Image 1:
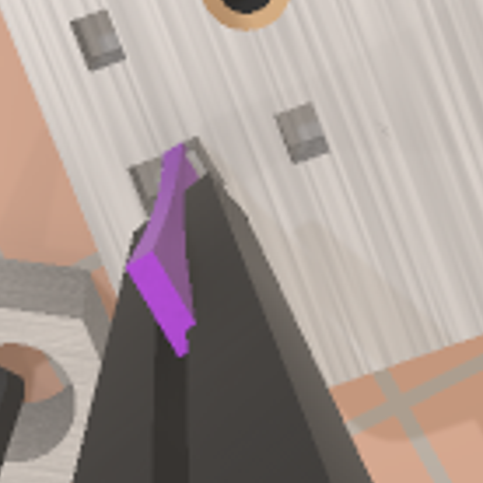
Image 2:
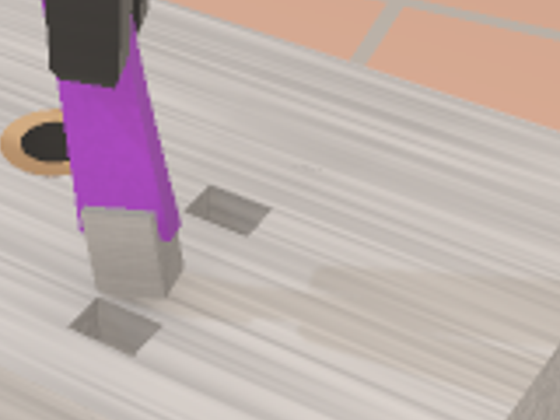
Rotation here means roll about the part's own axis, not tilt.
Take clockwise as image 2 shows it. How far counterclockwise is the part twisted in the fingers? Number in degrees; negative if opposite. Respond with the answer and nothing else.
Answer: -8
